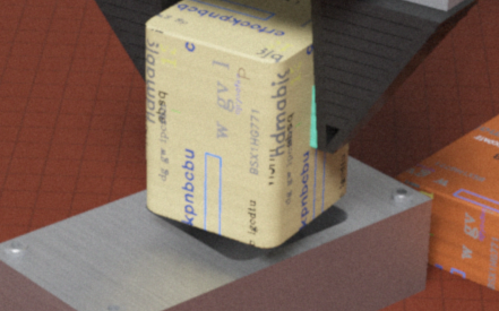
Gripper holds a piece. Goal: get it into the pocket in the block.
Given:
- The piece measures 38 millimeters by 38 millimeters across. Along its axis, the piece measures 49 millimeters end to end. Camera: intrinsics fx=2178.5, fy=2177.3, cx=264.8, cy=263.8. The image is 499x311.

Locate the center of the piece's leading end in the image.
(247, 200)
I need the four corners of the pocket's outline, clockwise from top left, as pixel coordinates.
(138, 205), (254, 161), (356, 217), (239, 264)
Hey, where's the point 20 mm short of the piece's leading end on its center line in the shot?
(248, 127)
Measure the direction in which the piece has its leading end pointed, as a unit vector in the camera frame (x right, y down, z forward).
[-0.02, 0.86, 0.50]
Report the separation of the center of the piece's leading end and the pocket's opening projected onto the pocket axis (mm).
6.5
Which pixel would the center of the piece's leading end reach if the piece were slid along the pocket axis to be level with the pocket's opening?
(246, 223)
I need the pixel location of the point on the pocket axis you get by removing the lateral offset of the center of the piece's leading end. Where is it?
(247, 188)
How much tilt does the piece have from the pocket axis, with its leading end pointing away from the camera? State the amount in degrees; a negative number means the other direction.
0
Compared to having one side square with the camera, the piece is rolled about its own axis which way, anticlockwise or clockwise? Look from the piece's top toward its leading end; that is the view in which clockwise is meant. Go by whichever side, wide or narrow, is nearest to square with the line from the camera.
Clockwise
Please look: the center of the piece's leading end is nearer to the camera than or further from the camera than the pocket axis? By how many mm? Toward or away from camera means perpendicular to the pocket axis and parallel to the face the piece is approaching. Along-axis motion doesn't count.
6.3 mm nearer
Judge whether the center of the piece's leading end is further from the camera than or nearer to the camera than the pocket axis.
Nearer
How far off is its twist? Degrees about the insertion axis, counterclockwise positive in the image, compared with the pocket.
+16
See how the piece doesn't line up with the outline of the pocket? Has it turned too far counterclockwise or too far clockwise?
counterclockwise
